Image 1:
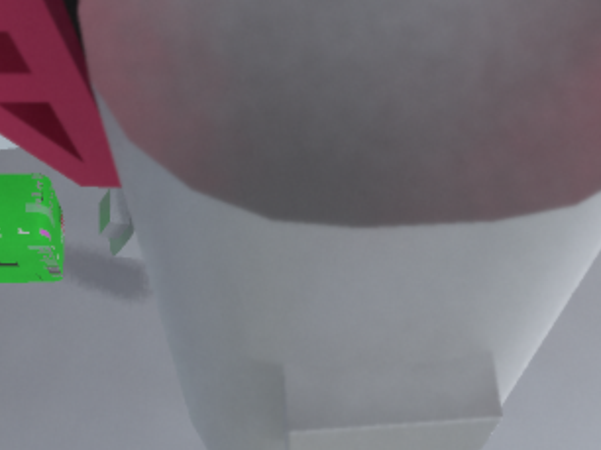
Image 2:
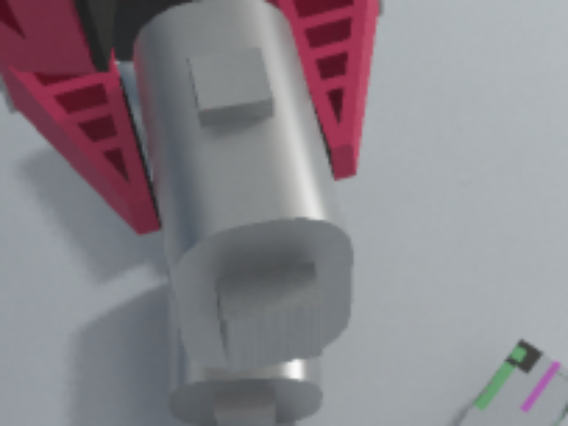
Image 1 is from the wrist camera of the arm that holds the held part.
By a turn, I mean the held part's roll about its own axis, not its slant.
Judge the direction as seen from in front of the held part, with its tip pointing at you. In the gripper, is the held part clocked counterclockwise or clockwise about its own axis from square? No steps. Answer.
Clockwise
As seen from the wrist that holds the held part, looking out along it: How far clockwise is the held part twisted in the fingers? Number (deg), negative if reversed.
-5
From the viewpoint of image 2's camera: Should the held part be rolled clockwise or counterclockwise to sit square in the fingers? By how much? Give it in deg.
5° counterclockwise
